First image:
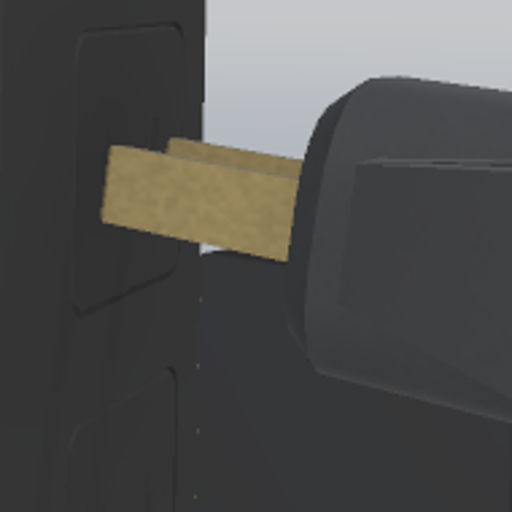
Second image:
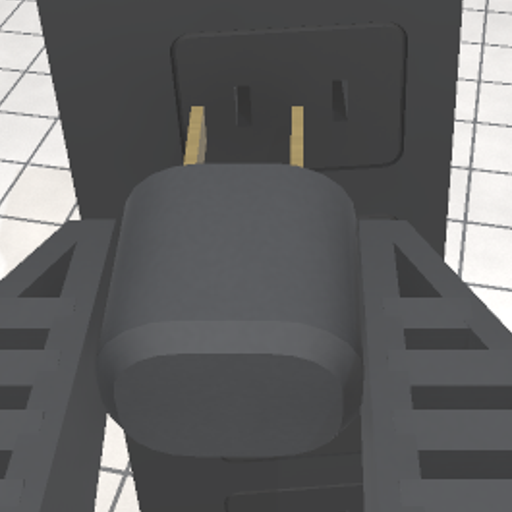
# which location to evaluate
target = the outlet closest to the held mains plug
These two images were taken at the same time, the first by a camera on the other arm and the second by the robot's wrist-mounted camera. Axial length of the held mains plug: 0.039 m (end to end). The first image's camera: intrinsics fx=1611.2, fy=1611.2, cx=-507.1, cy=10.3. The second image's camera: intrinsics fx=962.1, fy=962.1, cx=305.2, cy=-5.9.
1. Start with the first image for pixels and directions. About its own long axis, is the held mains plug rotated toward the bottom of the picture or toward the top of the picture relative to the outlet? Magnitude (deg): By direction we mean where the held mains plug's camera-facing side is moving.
up, 1 degree
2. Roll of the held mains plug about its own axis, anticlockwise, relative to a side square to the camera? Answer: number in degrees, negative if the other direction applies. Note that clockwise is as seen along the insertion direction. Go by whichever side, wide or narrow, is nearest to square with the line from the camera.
8
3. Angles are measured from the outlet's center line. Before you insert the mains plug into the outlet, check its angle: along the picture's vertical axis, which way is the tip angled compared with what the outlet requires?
Up
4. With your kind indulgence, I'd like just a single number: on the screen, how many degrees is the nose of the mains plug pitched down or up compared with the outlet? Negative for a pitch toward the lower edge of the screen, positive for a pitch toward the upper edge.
+6°
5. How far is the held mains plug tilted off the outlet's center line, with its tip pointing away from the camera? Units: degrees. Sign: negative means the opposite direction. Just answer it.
3
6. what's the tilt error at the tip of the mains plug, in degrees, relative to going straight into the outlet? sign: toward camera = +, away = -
-3°
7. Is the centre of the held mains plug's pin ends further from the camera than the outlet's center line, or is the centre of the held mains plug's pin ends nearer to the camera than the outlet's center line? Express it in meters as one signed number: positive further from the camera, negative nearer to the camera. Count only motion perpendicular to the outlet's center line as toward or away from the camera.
-0.0056
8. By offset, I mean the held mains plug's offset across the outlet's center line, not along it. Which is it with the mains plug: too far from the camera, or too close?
Too close to the camera, 5.6 mm.
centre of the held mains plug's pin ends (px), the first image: x=136, y=177
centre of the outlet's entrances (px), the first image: x=132, y=160
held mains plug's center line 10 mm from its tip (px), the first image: x=259, y=201
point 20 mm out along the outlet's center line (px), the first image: x=385, y=181
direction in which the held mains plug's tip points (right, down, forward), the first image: [-0.73, -0.12, 0.68]
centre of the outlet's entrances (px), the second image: x=291, y=103
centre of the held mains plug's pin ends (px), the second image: x=248, y=121
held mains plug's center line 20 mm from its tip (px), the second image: x=240, y=248
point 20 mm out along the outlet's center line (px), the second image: x=301, y=213
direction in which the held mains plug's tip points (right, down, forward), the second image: [0.00, -0.61, 0.79]
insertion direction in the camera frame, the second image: [-0.07, -0.52, 0.85]
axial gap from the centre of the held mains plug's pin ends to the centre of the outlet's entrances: 0.0022 m
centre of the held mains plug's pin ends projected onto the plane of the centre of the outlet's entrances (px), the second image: x=248, y=110
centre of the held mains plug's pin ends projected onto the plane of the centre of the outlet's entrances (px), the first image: x=110, y=175
